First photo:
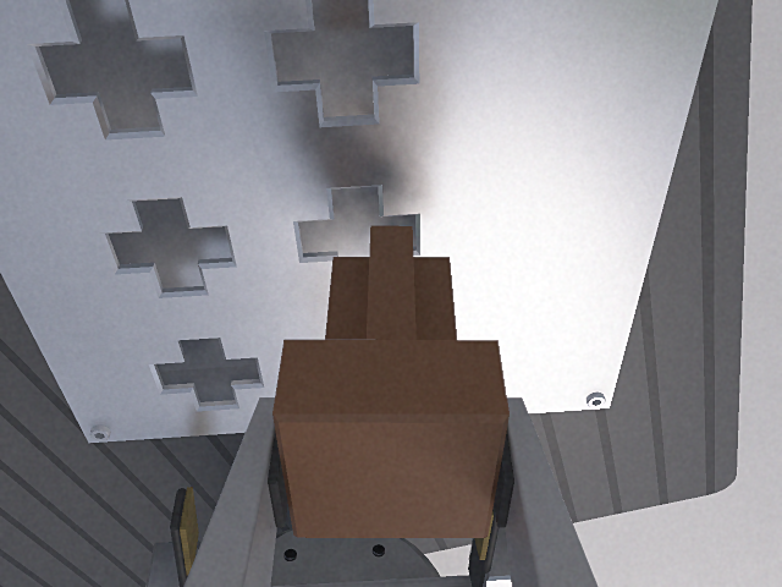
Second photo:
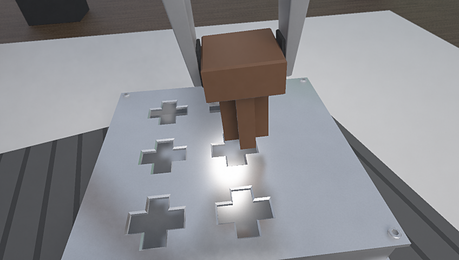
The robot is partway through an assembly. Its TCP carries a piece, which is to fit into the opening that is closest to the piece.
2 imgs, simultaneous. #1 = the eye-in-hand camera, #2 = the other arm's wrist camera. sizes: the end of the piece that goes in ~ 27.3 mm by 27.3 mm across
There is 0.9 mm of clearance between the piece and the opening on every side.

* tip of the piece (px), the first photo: (391, 268)
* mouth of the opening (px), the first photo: (358, 238)
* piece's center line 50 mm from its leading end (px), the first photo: (391, 441)
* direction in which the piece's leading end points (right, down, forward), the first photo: [0.00, -0.67, 0.74]
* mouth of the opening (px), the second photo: (234, 148)
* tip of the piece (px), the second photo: (245, 134)
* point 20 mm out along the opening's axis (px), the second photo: (233, 125)
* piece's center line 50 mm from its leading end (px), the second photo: (240, 64)
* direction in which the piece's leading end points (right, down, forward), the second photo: [0.09, 0.74, 0.67]
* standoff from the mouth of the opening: 11.7 mm
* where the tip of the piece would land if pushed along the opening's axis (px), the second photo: (245, 147)
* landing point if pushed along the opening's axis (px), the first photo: (388, 238)

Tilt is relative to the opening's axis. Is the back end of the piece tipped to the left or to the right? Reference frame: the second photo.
left

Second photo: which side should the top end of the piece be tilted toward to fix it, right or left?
right

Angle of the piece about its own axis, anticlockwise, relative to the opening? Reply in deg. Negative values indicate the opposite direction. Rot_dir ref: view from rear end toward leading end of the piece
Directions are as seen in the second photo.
-2

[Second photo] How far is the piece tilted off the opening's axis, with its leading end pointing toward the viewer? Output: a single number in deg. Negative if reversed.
-1

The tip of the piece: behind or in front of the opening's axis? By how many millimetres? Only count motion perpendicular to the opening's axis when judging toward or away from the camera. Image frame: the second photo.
behind, 0.4 mm
